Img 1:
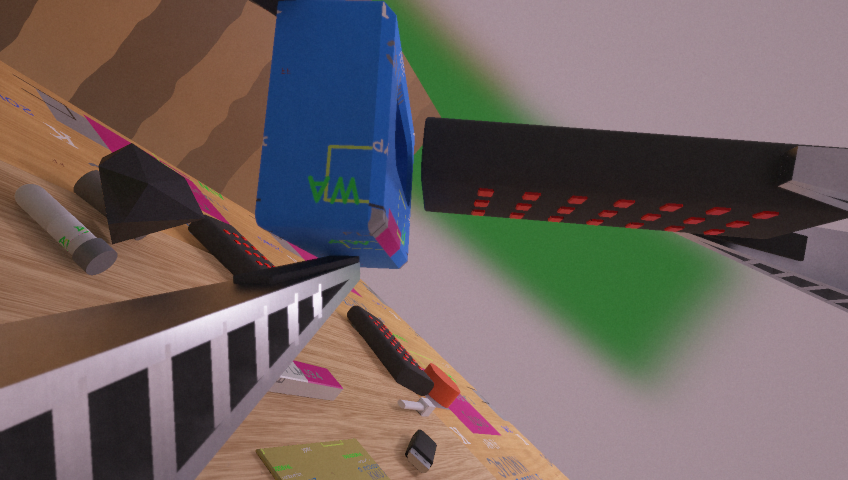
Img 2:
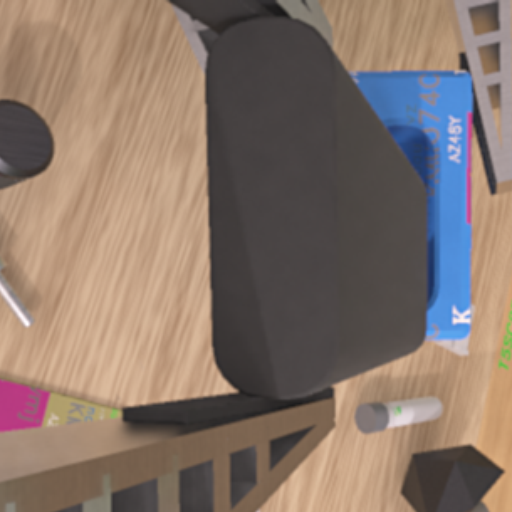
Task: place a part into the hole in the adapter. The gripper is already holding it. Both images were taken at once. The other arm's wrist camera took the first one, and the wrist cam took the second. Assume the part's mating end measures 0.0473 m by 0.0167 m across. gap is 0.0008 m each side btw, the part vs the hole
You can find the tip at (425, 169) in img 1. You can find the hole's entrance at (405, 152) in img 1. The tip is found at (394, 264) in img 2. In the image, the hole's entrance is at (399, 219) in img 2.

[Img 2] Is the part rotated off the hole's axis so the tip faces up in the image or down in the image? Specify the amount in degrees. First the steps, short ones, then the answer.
Tip at (394, 264)
50 mm back along its center line: (358, 248)
If it were straight, that would be at (368, 245)
The difference has a component of 3.2 px down in the image
At about 5.16 px/mm, that's 3.2 / 5.16 = 0.6 mm
Its back end leans asin(0.6 / 50) = 1° that way, so its tip points up in the image
=> Up, 1°
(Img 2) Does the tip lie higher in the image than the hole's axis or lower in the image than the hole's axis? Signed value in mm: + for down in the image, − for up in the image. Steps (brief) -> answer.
Tip at (394, 264), hole at (399, 219)
Gap along the axis ≈ 4.9 mm
Pushed straight in, it lands at (396, 265)
Its miss has a component of 45.6 px down in the image
Scale that way ≈ 3.87 px/mm
Offset = 45.6 / 3.87 = 11.8 mm
=> 11.8
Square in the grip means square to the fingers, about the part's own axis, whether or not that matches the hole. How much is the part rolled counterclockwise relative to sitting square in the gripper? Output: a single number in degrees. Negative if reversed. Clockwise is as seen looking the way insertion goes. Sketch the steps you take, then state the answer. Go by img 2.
Across its tip, its midline runs from (394, 171) to (395, 354)
Square in the fingers, that would run from (394, 171) to (395, 354)
So it's rolled about 0°
=> 0
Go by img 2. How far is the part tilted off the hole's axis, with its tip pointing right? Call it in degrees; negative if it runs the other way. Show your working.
Tip at (394, 264)
50 mm back along its center line: (358, 248)
If it were straight, that would be at (368, 245)
The difference has a component of 10.3 px left
At about 5.07 px/mm, that's 10.3 / 5.07 = 2.0 mm
Its back end leans asin(2.0 / 50) = 2° that way, so its tip points right
=> 2
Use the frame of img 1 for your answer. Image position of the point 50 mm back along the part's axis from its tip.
(598, 183)
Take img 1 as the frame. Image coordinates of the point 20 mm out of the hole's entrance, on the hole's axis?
(480, 155)
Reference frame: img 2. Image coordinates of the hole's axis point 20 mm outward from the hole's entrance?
(391, 209)
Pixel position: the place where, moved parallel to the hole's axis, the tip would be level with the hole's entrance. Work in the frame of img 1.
(408, 169)
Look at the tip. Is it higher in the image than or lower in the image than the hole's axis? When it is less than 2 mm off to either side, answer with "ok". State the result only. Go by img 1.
Lower
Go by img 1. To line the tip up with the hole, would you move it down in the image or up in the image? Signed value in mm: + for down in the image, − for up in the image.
-4.5
